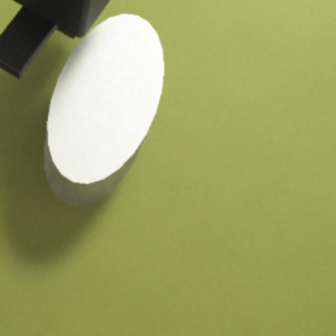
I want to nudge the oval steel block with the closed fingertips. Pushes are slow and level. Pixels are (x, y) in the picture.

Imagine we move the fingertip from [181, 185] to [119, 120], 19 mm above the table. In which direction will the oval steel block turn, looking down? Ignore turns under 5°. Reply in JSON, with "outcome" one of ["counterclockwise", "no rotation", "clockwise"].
{"outcome": "no rotation"}
